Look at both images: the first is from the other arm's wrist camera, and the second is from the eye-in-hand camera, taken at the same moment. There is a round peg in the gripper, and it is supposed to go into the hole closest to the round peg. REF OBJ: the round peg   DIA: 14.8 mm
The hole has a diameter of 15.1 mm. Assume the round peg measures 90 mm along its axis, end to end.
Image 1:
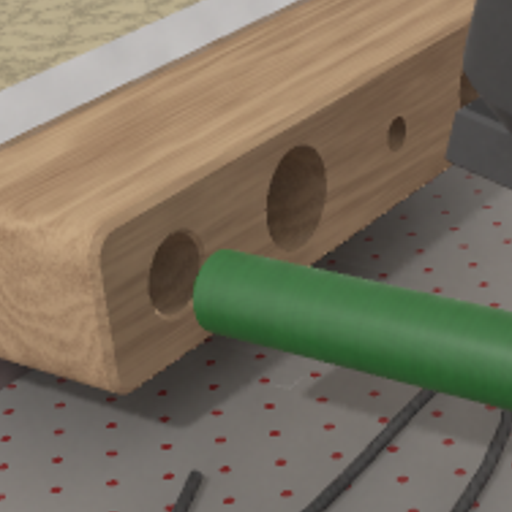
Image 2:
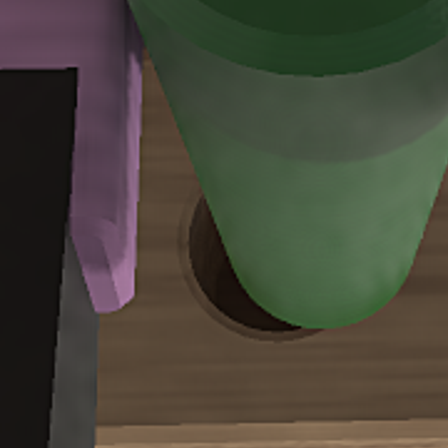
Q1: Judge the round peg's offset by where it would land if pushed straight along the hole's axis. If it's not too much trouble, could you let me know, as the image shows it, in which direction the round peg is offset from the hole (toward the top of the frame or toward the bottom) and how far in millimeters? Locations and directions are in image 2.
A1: Toward the bottom of the frame, 1.1 mm
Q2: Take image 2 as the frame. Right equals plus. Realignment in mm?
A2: -3.8 mm
